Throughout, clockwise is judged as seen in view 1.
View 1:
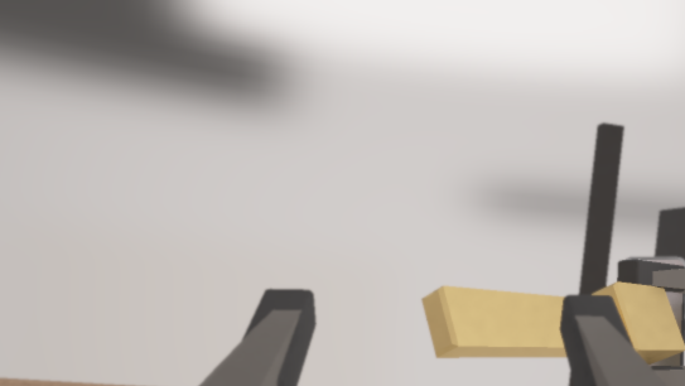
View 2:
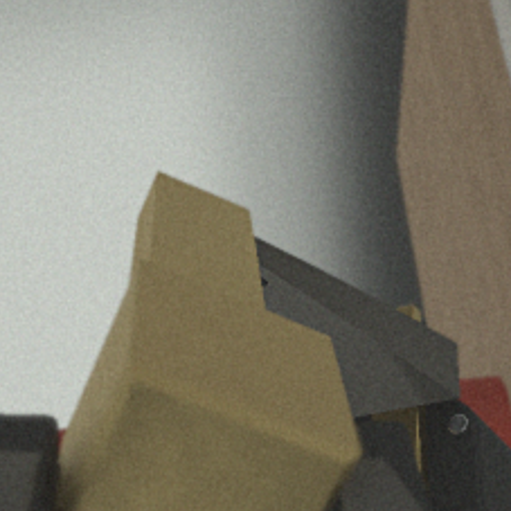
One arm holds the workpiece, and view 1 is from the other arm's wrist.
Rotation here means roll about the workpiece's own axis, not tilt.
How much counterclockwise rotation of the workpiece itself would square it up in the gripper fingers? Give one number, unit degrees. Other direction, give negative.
-22
